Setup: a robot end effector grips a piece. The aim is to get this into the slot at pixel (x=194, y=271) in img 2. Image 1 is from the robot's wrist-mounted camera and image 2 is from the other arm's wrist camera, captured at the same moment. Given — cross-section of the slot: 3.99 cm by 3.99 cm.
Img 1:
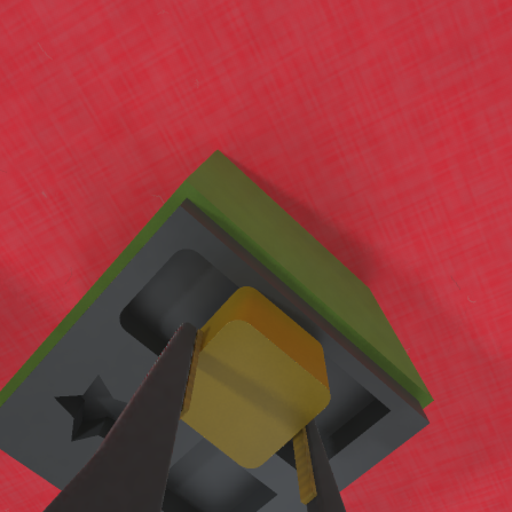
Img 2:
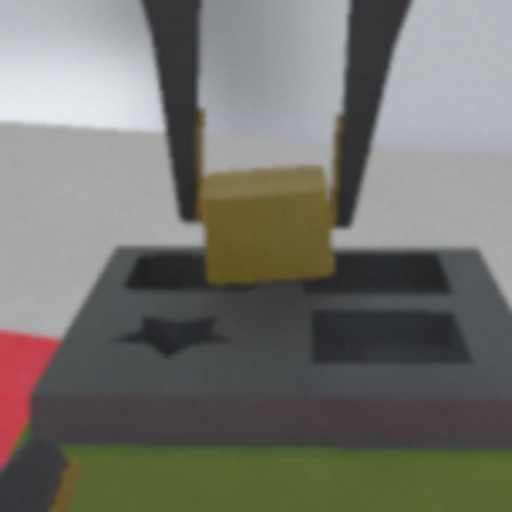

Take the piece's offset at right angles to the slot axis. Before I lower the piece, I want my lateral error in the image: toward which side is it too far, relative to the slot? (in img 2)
The right.

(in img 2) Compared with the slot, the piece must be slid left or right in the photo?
Left

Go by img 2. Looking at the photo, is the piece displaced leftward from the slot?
No

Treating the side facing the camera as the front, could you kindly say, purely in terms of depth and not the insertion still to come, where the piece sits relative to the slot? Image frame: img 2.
Behind it

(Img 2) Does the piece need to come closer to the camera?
Yes.

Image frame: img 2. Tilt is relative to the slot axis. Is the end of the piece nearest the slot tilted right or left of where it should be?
right
